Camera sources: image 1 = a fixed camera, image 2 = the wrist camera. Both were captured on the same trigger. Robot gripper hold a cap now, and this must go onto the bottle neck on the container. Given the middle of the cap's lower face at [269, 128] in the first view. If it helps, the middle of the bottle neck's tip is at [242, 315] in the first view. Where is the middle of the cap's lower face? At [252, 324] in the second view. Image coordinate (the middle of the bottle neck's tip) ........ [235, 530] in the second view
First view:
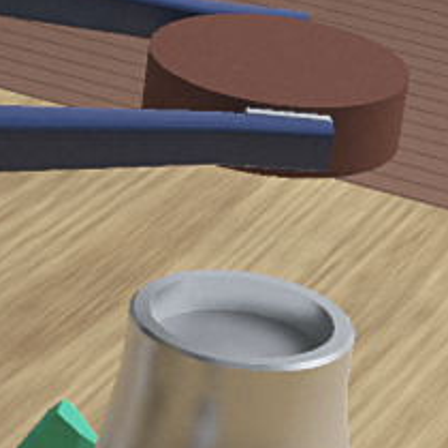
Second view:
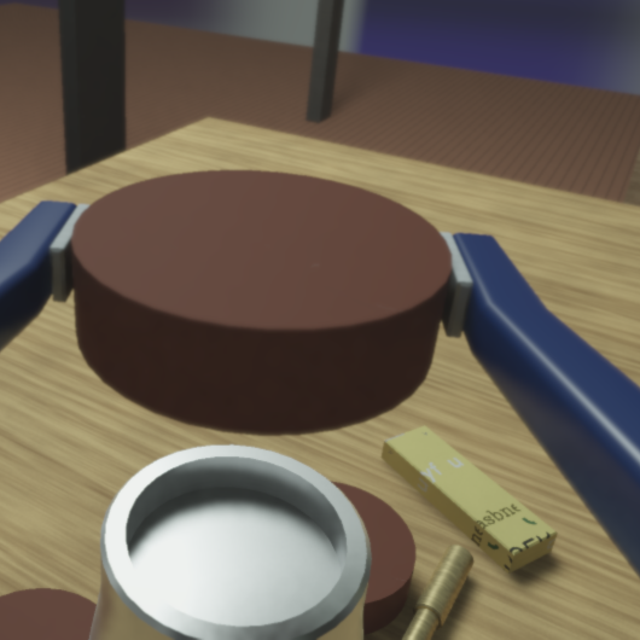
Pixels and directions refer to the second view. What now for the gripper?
It's lined up and straight, so slide it straight on.
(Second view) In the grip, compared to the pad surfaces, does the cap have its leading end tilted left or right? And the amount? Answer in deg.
0 degrees
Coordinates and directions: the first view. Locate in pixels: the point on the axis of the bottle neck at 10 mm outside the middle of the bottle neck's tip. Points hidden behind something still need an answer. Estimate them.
[247, 274]
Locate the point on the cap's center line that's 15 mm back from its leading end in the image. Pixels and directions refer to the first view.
[278, 63]
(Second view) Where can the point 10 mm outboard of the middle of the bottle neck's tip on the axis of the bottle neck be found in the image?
[238, 489]
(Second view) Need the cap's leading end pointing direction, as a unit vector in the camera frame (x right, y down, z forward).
[-0.03, 0.89, 0.46]
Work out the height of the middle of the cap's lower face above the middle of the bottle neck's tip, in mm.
45 mm
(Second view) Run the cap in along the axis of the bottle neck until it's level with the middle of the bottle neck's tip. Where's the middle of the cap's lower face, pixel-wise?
[235, 529]
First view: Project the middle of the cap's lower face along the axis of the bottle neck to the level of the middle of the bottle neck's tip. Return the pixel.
[243, 315]
